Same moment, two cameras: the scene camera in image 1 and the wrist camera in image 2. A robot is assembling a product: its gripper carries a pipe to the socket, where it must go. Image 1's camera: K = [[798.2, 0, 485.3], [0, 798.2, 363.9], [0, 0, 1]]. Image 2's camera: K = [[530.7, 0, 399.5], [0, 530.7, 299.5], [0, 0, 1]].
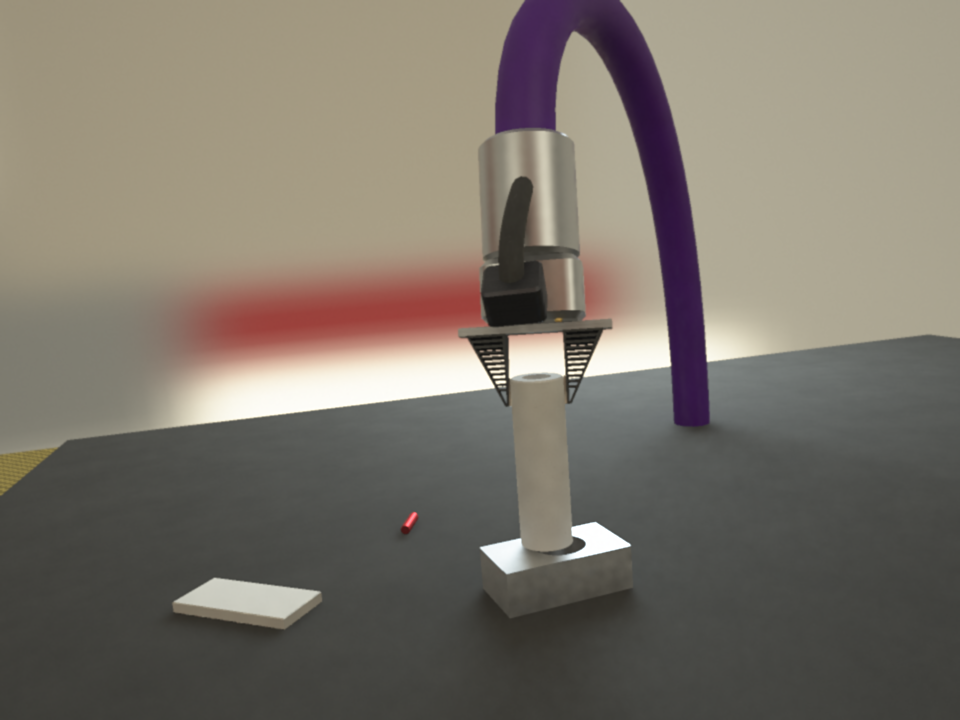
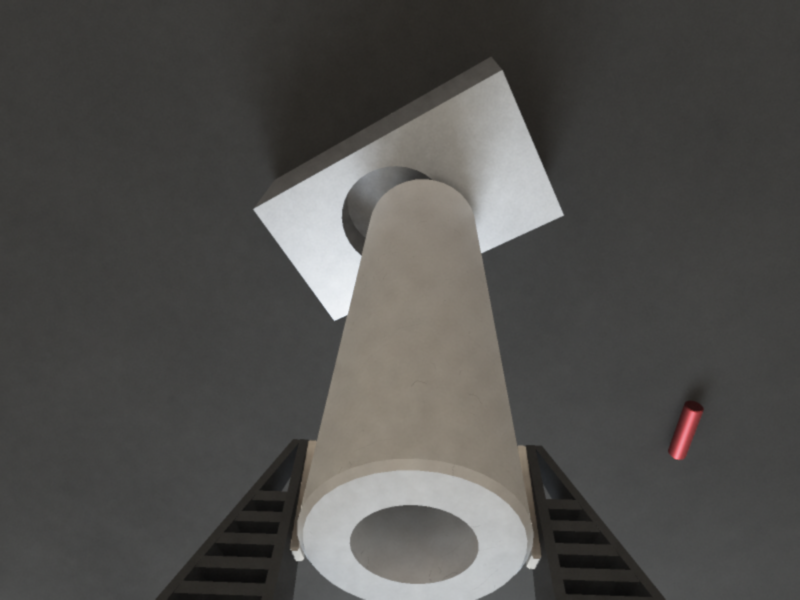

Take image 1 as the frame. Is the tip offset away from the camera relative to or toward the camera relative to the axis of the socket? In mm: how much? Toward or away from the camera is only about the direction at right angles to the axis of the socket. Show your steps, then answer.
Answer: Image 1: tip at (546, 541), socket at (559, 544)
Image 2: tip at (422, 230), socket at (396, 220)
Let g be the gap along the axis, d the offset away from image 1's camera, and s the offset to the right in image 1
s ≈ -8.2 mm
In image 1 it looks 2.7 mm out along the axis: 0.93 g + 0.37 d = 2.7
In image 2 it looks 2.4 mm out along the axis: 0.39 g + 0.9 d + 0.19 s = 2.4
Solving: g = 1.4 mm, d = 3.8 mm
=> Away, 3.8 mm
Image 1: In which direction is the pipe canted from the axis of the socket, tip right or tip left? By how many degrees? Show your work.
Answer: Tip at (546, 541)
50 mm back along its center line: (542, 468)
If it were straight, that would be at (541, 468)
The difference has a component of 0.5 px right
At about 1.53 px/mm, that's 0.5 / 1.53 = 0.3 mm
Its back end leans asin(0.3 / 50) = 0° that way
=> 0 degrees
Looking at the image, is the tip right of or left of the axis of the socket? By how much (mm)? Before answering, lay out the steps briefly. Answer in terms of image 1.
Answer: Tip at (546, 541), socket at (559, 544)
Gap along the axis ≈ 1.4 mm
Pushed straight in, it lands at (547, 543)
Its miss has a component of 12.4 px left
Scale that way ≈ 1.52 px/mm
Offset = 12.4 / 1.52 = 8.2 mm
=> Left, 8.2 mm
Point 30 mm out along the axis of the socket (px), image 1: (556, 501)
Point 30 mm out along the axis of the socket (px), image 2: (391, 262)
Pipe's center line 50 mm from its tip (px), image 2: (420, 315)
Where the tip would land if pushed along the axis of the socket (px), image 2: (422, 229)
